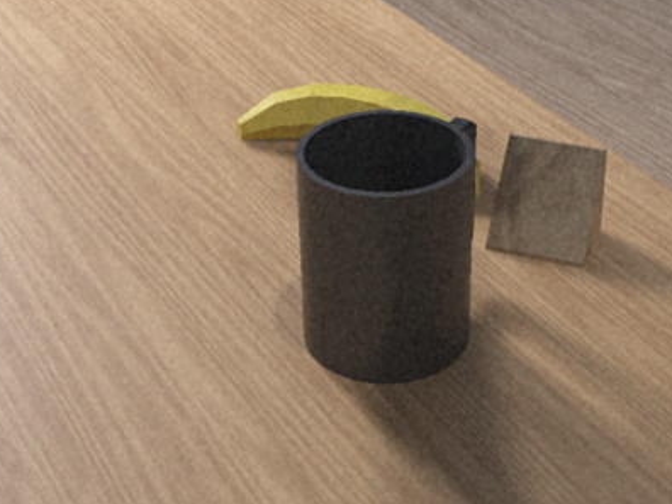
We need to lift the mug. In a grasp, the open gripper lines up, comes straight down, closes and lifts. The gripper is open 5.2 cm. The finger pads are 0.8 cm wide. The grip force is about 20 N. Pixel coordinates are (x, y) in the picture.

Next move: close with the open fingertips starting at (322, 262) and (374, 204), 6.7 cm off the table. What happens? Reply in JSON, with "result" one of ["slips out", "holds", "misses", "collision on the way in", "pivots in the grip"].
{"result": "holds"}
